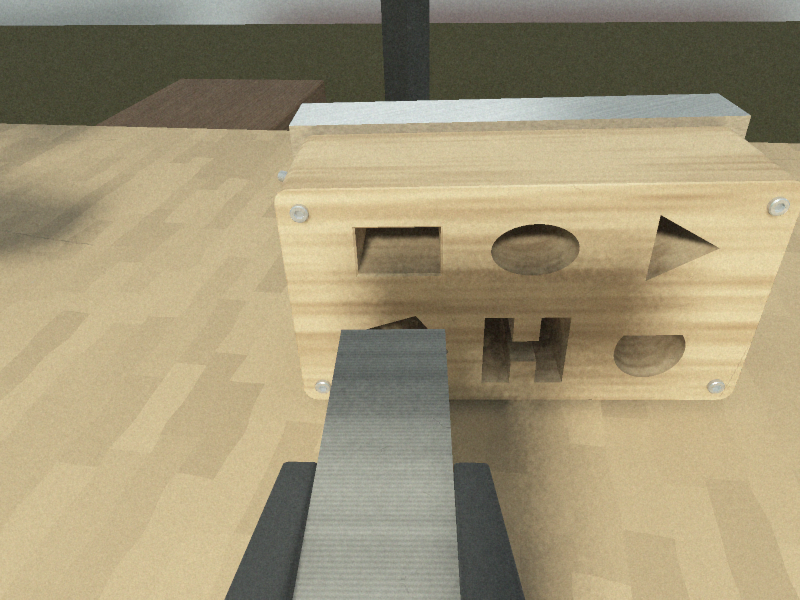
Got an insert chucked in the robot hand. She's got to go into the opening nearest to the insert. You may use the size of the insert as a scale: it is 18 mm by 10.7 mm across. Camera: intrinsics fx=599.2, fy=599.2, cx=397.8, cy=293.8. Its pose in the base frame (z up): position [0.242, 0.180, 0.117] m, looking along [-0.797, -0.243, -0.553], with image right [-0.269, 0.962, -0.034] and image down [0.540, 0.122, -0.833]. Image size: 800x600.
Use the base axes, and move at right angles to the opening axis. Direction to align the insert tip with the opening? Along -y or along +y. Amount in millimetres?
-y, 0.5 mm

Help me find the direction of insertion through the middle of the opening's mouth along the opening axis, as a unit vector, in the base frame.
[-0.97, -0.23, 0.00]

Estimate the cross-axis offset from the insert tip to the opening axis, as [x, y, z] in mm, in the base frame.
[0.1, -0.5, 0.0]

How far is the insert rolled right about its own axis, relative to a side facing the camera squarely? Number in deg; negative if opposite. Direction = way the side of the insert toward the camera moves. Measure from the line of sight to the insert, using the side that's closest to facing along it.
-5

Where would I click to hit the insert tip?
(394, 353)

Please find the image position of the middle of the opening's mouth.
(398, 252)

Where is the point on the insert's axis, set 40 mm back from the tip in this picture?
(382, 560)

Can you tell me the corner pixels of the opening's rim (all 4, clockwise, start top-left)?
(354, 229), (440, 227), (440, 274), (358, 274)

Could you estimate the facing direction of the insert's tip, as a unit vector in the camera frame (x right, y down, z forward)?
[0.03, -0.55, 0.83]

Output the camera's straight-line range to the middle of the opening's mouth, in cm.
13.8 cm

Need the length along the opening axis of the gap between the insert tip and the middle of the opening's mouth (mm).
36.6 mm

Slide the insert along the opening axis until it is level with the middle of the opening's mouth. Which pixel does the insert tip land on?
(400, 251)

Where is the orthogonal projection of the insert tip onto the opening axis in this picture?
(391, 353)

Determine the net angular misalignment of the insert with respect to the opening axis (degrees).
0°
